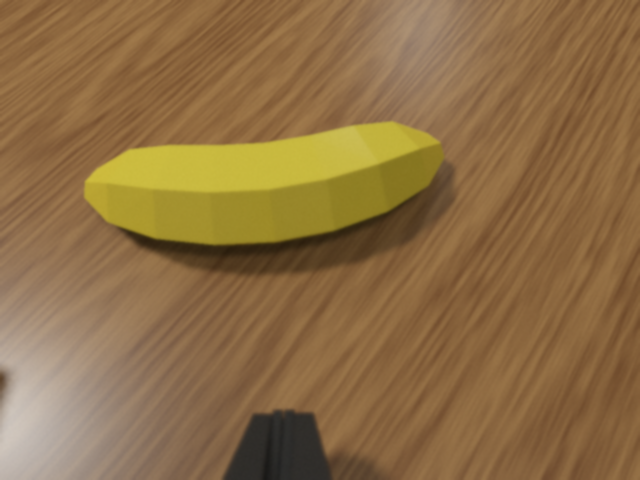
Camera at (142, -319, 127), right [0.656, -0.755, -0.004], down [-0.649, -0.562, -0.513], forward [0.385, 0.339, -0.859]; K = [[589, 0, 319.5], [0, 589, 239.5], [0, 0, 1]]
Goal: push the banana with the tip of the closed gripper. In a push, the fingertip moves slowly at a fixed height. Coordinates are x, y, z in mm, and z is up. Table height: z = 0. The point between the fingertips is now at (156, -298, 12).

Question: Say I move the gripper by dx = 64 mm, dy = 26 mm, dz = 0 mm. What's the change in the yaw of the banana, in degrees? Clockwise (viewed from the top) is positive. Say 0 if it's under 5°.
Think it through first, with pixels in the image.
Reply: The push goes from (285, 443) to (385, 167).
In the image, it goes mostly up.
The center of mass is at (269, 186). Projected to the push's height, it's at (268, 182).
The push's line passes right of the center of mass.
Pushing up, right of the center of mass, turns it counterclockwise.
Answer: -16
